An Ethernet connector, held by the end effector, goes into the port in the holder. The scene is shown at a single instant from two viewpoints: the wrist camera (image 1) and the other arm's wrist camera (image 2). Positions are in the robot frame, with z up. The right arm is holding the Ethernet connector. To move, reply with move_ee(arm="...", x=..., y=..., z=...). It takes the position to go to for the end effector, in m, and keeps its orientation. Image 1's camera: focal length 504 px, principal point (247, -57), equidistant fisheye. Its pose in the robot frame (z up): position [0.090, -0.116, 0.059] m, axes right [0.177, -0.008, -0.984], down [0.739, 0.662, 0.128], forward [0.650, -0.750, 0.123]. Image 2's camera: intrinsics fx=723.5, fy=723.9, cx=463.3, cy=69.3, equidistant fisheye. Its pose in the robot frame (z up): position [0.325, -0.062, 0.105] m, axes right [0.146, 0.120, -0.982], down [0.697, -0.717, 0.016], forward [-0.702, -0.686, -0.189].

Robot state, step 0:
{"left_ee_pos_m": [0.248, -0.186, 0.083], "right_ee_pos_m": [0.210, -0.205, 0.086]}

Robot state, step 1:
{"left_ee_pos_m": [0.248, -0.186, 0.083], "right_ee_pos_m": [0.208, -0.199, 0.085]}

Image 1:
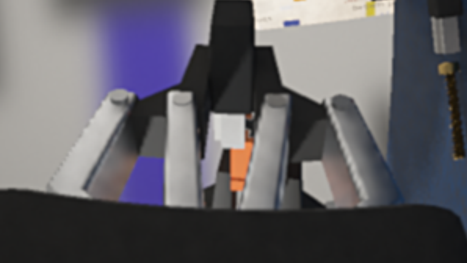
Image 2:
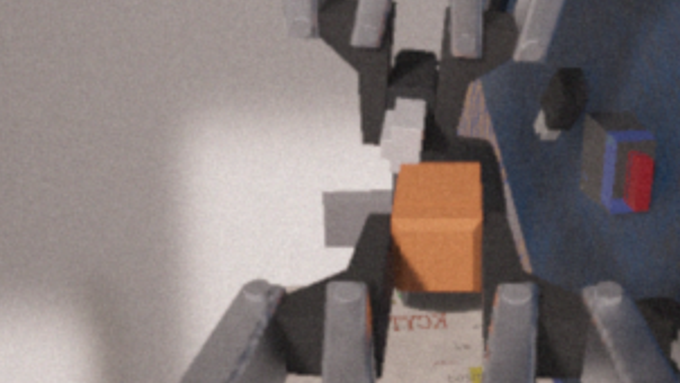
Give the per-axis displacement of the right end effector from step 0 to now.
[-0.002, 0.006, -0.001]
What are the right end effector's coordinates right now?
[0.208, -0.199, 0.085]
